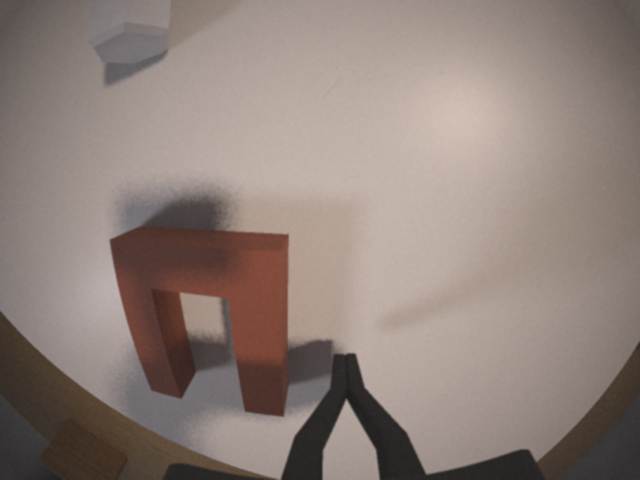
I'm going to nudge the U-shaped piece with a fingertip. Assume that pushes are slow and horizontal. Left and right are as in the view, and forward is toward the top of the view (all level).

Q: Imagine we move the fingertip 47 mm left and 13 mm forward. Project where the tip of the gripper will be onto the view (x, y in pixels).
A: (247, 337)

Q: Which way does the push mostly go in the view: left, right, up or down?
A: left

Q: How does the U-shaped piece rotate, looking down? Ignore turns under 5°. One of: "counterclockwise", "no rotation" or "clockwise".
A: no rotation
